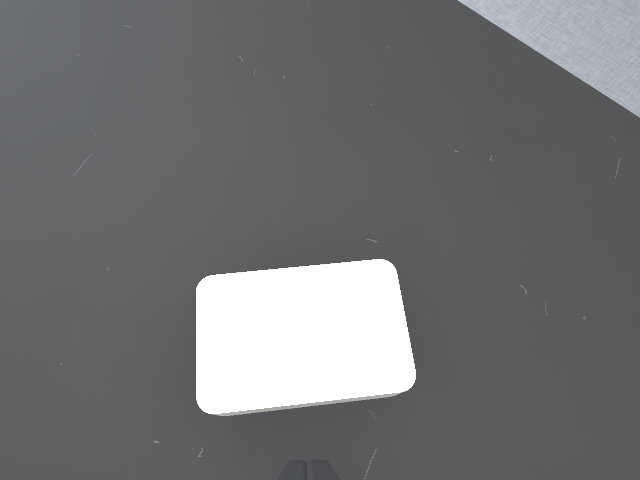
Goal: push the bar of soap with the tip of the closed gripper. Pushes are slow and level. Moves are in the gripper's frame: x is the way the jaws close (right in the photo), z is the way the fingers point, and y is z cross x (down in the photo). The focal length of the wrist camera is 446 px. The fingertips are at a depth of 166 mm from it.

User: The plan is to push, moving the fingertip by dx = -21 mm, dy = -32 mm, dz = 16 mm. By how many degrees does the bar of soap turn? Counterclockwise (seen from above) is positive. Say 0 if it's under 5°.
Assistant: -21
